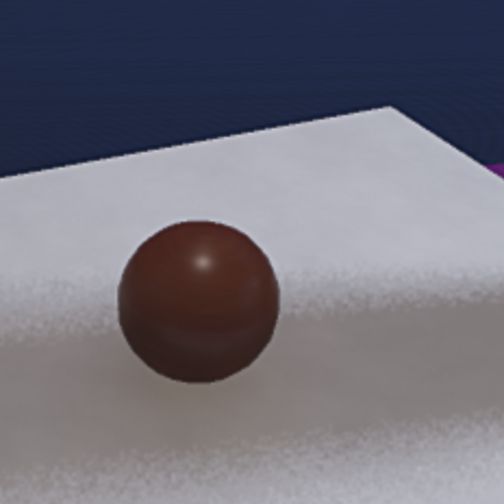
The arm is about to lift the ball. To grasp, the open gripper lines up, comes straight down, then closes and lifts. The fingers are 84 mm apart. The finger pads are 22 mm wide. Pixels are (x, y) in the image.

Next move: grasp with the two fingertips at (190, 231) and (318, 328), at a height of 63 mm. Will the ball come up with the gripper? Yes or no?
No
